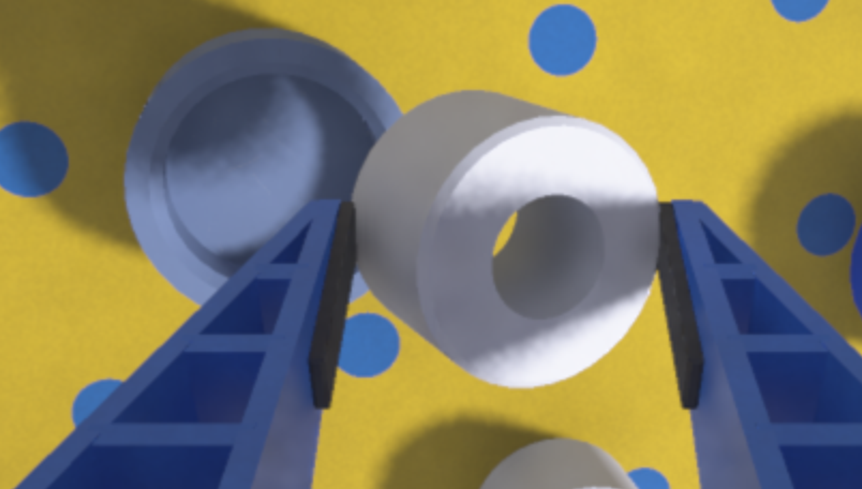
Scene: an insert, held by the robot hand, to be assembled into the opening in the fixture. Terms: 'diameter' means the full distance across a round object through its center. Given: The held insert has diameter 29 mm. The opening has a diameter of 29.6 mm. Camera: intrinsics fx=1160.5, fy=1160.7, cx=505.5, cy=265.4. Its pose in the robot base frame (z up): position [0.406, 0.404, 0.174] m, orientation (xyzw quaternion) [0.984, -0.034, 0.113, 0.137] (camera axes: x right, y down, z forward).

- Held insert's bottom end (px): (466,213)
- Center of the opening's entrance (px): (277,185)
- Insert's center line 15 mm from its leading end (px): (528,246)
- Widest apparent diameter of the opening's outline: 224 px
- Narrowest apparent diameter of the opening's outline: 215 px
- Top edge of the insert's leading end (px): (467,90)
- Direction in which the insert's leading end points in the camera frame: [-0.46, -0.27, 0.84]
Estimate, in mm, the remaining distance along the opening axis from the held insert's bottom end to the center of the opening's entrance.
Hard to tell from nearly end-on: probably 13 to 30 mm. A side view would settle it.
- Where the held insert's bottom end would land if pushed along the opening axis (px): (429,172)
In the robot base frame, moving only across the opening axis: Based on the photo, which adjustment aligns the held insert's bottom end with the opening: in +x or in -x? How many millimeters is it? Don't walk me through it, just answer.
-x, 20.7 mm
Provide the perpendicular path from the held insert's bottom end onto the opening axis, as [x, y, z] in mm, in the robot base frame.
[-20.7, -0.1, 0.0]
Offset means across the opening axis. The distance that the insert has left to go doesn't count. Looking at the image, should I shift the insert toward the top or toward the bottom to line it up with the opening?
Shift it toward the bottom of the image.
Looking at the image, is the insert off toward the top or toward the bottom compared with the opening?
It's off toward the top of the image.
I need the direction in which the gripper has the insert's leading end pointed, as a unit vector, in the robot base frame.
[-0.25, 0.04, -0.97]
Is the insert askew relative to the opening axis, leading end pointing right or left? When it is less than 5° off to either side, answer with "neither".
Left
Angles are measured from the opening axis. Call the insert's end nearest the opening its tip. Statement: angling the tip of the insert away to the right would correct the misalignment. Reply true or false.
true
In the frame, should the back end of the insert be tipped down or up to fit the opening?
up
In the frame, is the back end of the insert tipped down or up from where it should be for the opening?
down
